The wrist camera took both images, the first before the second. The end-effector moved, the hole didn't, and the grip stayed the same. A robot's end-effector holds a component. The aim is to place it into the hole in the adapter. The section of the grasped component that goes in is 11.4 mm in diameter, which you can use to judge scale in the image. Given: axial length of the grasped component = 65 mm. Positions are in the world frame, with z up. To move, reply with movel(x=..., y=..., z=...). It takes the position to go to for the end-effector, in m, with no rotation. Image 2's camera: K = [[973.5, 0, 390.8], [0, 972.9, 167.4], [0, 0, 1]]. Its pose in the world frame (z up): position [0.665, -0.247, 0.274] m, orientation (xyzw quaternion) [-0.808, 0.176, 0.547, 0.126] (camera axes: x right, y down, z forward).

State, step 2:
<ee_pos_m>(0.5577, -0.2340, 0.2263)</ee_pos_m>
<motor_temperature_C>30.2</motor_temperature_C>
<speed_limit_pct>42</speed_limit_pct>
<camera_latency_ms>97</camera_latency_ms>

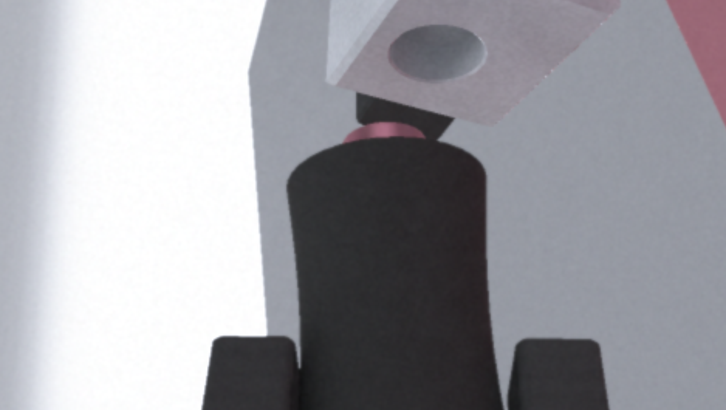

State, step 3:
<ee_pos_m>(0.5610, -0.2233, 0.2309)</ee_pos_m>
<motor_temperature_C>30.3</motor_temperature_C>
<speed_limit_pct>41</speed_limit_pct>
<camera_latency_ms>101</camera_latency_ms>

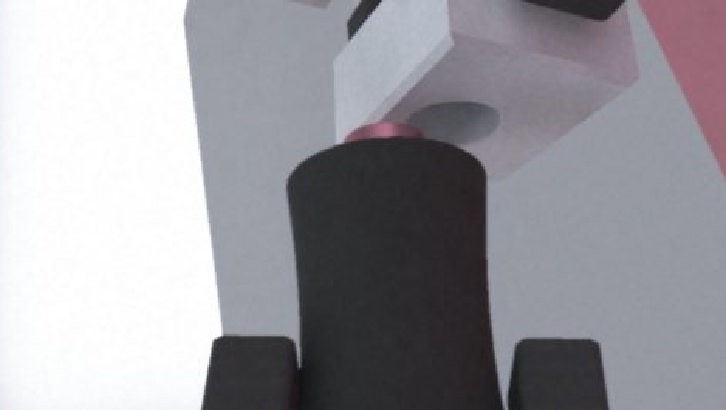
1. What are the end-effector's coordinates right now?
(0.5610, -0.2233, 0.2309)
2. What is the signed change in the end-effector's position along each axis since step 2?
(0.0033, 0.0107, 0.0046)
